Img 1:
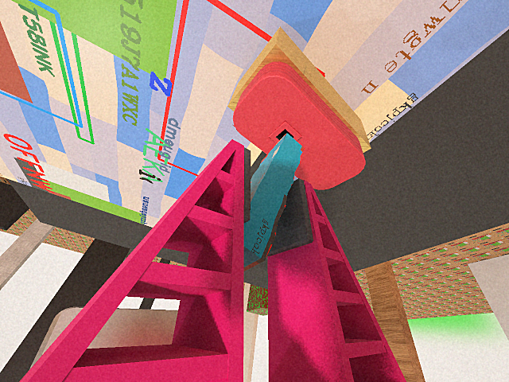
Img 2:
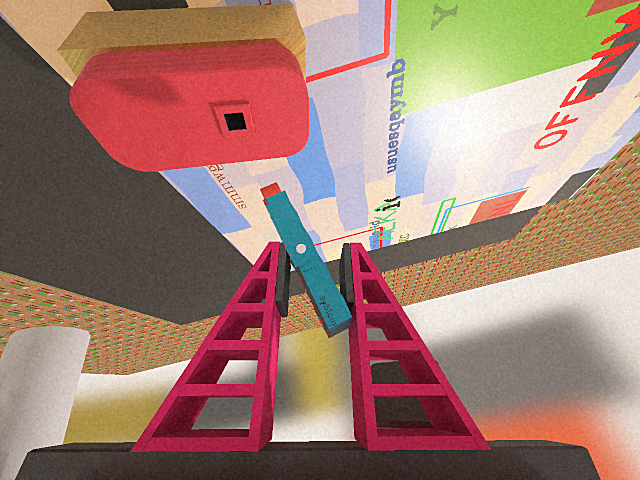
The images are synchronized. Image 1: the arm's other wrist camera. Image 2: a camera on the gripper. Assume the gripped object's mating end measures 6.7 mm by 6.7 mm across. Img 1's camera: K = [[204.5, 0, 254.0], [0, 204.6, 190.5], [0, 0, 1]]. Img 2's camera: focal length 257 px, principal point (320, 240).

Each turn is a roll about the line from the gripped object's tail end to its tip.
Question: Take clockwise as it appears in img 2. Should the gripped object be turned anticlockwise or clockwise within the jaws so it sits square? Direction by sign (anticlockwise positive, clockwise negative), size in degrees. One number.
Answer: -7
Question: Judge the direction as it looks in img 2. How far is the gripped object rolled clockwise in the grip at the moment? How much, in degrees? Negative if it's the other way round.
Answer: -7
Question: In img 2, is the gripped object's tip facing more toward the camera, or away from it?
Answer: away
